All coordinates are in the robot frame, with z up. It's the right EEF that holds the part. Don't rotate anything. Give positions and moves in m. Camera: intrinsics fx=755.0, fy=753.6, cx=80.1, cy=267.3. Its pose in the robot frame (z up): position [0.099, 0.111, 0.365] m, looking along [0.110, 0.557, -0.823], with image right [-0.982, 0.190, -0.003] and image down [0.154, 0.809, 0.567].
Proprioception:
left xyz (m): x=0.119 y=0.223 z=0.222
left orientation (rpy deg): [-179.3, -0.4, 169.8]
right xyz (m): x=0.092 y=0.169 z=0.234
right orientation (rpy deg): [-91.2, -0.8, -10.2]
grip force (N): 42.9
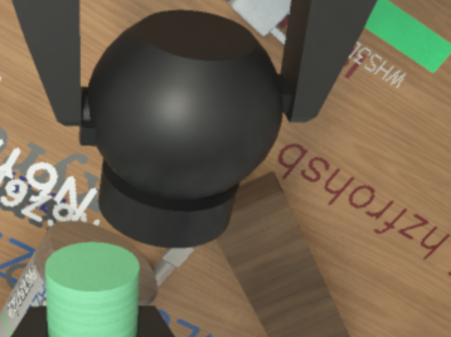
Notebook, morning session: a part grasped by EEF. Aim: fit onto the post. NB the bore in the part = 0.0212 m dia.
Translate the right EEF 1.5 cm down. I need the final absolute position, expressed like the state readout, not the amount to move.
x=0.092 y=0.169 z=0.219
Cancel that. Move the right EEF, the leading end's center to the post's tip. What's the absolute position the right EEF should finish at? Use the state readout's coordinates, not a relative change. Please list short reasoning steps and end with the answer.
Now at x=0.092 y=0.169 z=0.234
Move by x=0.017 y=0.014 z=-0.004
x: 0.092 + 0.017 = 0.109
y: 0.169 + 0.014 = 0.183
z: 0.234 - 0.004 = 0.230
So: x=0.109 y=0.183 z=0.230
